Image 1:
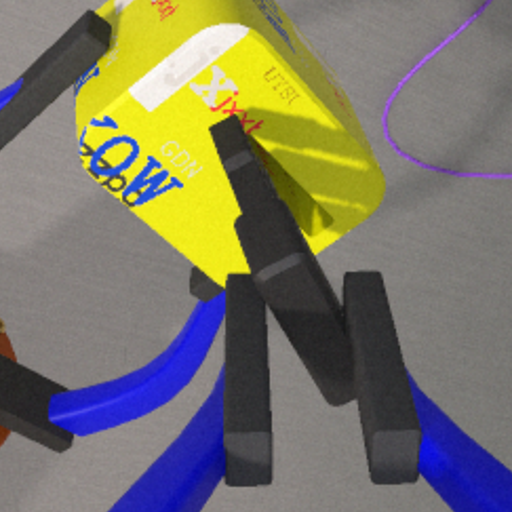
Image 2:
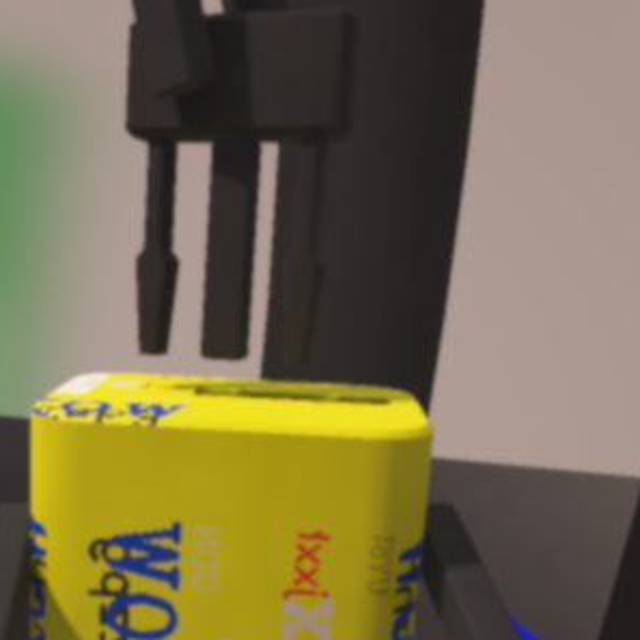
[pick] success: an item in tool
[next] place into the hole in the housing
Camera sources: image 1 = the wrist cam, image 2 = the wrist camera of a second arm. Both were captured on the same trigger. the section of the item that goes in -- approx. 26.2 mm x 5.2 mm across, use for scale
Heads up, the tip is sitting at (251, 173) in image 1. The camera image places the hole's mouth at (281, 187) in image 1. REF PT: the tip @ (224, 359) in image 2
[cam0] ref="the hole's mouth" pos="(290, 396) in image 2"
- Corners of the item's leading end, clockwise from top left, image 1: (207, 127), (235, 112), (290, 214), (264, 228)
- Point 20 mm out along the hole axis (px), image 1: (303, 257)
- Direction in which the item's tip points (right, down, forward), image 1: [-0.23, -0.62, 0.75]
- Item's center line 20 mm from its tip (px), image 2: (233, 208)
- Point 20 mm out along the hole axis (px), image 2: (300, 247)
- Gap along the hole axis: 0.5 cm
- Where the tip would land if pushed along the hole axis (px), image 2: (222, 393)
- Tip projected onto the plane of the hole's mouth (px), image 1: (246, 157)
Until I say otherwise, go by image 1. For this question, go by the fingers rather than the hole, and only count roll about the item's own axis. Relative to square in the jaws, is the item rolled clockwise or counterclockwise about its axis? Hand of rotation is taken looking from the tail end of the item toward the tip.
Counterclockwise
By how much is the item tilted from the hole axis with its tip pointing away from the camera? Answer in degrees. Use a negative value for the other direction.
1
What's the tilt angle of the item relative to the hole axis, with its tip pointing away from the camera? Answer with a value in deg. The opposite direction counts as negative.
1
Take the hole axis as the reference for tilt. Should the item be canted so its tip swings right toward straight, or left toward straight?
Right
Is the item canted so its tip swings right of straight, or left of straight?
Left
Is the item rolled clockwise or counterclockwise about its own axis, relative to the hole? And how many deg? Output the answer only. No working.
14° clockwise
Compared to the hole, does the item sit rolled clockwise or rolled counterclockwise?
Clockwise
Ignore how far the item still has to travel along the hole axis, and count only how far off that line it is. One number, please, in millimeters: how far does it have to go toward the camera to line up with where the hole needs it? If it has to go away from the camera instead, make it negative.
-8 mm
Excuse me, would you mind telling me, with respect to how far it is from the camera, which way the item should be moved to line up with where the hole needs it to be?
Farther from the camera
